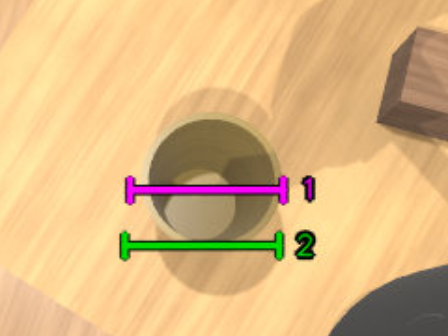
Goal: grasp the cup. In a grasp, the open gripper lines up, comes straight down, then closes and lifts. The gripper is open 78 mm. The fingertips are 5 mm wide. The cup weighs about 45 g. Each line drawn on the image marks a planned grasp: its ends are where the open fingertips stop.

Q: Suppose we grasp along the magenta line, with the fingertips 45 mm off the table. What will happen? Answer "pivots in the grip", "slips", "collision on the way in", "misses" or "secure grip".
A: secure grip
